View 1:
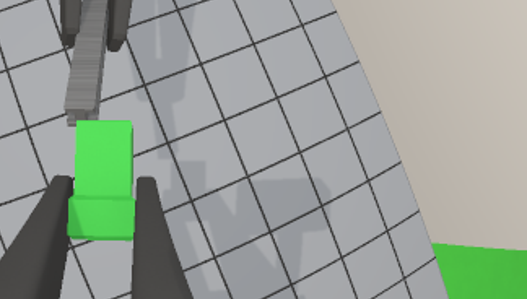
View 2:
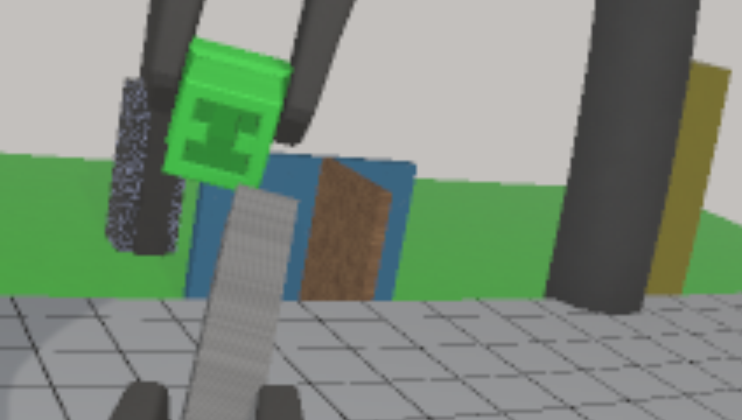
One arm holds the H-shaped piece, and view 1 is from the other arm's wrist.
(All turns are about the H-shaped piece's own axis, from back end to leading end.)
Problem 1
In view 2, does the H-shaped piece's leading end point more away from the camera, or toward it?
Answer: Away

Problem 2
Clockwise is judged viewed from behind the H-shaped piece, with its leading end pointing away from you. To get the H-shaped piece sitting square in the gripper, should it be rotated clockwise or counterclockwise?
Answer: Counterclockwise
